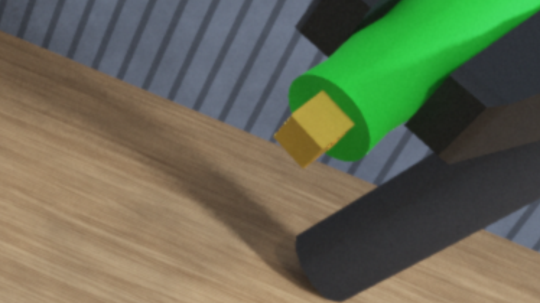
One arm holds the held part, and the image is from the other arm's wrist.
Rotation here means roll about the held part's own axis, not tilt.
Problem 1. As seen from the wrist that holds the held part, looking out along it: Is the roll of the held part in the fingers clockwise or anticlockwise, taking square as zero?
Anticlockwise
